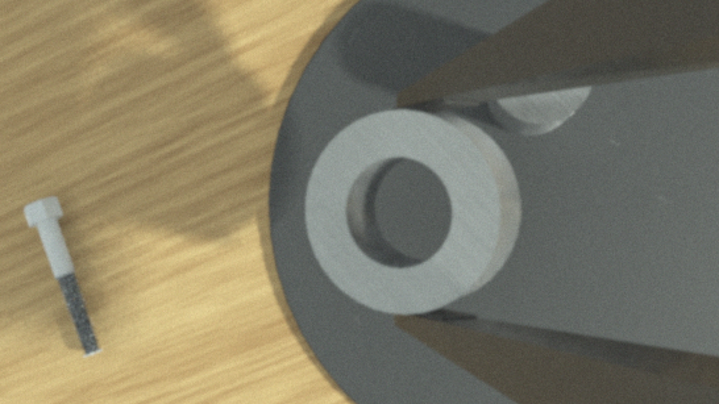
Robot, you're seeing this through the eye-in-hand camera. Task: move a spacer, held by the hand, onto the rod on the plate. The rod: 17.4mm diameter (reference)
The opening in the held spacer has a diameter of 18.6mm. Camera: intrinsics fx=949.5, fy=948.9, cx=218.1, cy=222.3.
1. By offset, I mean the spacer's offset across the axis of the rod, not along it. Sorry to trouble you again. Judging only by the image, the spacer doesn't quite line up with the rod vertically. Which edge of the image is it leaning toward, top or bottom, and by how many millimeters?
Bottom, 23.7 mm
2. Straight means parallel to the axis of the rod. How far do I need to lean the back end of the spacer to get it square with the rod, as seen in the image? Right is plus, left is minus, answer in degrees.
16.9°
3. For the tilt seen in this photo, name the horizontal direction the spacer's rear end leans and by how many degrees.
Left, 16.9°
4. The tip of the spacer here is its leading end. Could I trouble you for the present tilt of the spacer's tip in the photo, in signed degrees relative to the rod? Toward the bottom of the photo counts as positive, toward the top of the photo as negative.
-3.6°
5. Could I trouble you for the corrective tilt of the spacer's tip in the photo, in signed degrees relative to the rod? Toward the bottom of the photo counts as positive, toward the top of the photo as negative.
+3.6°
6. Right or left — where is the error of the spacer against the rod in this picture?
Left
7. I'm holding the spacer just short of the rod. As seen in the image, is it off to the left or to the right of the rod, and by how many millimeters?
To the left, 20.1 mm
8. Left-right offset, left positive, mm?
20.1 mm
